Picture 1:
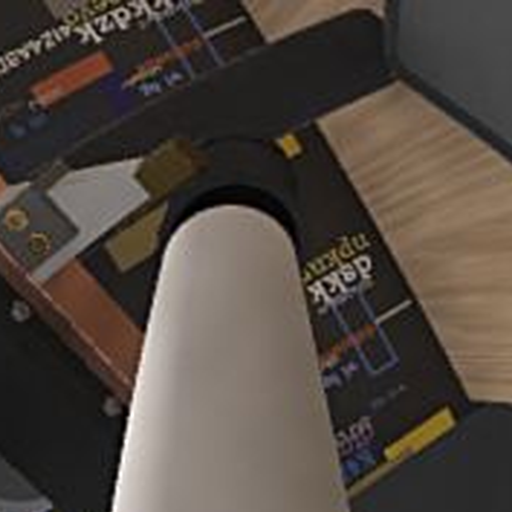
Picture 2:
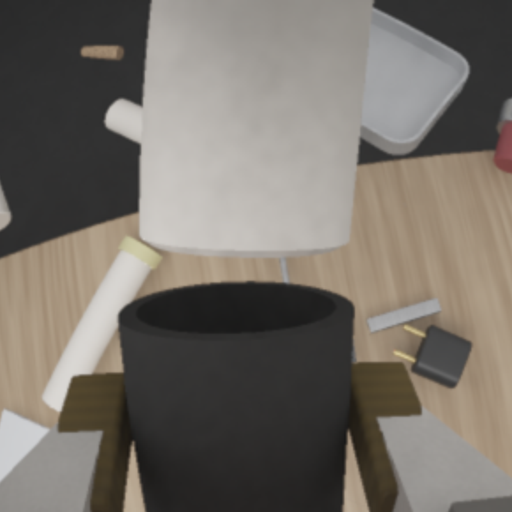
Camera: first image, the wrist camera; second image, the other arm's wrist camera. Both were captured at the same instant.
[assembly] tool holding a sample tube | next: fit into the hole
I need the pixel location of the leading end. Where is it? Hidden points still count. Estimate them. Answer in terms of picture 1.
[229, 266]
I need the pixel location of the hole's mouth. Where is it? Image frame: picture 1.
[234, 246]
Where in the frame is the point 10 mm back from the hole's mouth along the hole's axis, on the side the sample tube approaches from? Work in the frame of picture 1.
[234, 257]
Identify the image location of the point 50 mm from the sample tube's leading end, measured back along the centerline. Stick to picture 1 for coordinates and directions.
[229, 367]
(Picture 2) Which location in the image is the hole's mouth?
[235, 304]
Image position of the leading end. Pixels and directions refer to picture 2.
[244, 240]
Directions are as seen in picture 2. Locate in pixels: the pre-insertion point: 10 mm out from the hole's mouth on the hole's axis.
[235, 232]
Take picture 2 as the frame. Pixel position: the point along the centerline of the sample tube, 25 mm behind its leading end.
[257, 50]
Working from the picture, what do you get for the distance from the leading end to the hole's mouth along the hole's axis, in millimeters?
9.1 mm
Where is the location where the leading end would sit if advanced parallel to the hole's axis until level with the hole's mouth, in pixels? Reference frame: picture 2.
[245, 307]
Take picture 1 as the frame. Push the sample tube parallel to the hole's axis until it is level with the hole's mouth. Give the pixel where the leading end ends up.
[229, 255]
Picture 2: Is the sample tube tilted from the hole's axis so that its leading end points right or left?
left
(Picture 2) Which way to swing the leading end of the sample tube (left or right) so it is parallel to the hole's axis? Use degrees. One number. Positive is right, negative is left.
+2
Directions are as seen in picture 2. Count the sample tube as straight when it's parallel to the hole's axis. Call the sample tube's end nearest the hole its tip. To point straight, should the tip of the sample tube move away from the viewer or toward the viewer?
toward
